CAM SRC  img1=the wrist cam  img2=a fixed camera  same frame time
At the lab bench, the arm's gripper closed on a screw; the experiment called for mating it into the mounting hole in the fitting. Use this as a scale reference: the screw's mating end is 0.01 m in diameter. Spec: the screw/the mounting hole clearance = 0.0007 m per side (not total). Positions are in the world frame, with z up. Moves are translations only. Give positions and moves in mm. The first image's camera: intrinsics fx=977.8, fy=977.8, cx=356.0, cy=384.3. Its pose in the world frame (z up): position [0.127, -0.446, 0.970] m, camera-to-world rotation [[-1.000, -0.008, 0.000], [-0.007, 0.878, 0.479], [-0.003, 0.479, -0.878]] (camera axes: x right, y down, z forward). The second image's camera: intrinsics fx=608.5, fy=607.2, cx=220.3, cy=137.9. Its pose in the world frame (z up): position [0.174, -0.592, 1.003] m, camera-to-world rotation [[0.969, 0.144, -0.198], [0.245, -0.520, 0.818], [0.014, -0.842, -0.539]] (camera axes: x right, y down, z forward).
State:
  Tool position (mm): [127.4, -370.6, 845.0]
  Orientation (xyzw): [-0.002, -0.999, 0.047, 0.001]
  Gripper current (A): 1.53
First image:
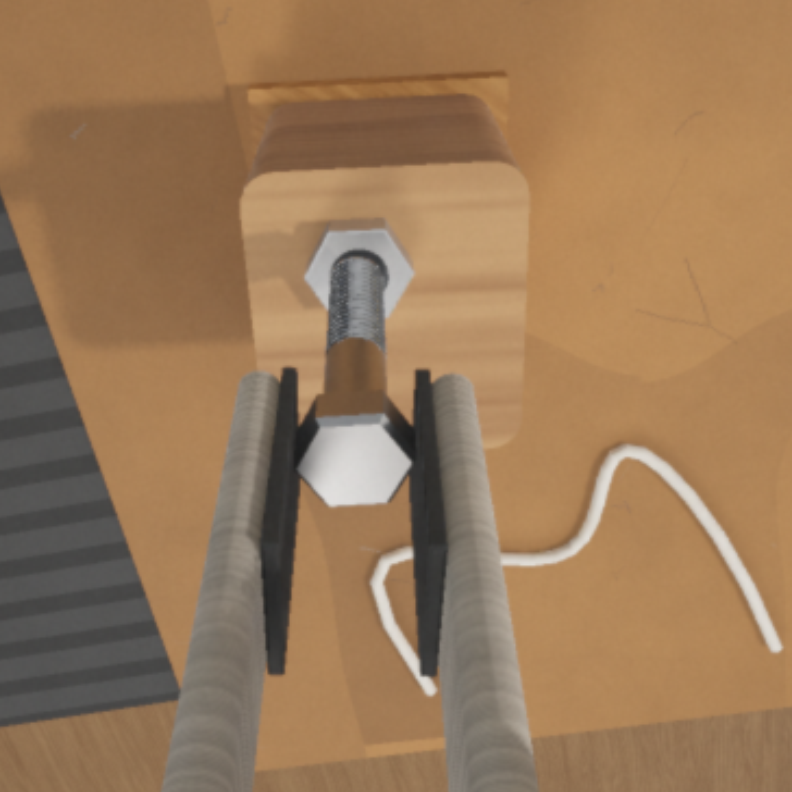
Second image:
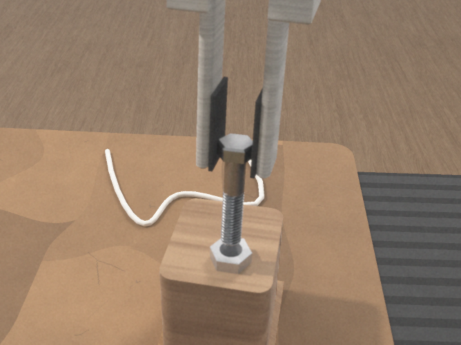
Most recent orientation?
[-0.002, -0.999, 0.047, 0.001]
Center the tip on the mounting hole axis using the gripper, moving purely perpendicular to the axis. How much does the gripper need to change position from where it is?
[-0.5, 3.0, 0.0]
